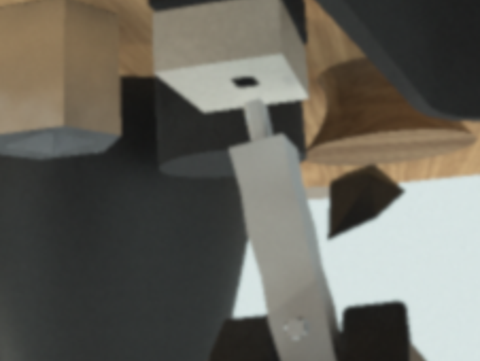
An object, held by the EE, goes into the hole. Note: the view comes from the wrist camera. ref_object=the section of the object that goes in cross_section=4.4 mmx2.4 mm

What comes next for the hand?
Tilt the object's rear end 8° left, pivoting on its tip. Shift the object 1 mm left. Then slide it straight in.
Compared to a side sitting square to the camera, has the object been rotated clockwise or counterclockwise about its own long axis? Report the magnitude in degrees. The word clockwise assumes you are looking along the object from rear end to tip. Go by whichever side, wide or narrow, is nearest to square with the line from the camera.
Can't tell exactly from this view: somewhere between 5° clockwise and 25° counterclockwise. A closer look or another angle would help.
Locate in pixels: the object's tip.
(254, 104)
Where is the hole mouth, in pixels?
(245, 82)
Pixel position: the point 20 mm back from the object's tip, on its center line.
(288, 253)
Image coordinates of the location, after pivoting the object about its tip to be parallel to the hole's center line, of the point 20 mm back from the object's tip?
(267, 257)
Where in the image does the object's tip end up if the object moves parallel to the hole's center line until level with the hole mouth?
(253, 80)
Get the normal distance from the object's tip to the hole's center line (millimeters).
1
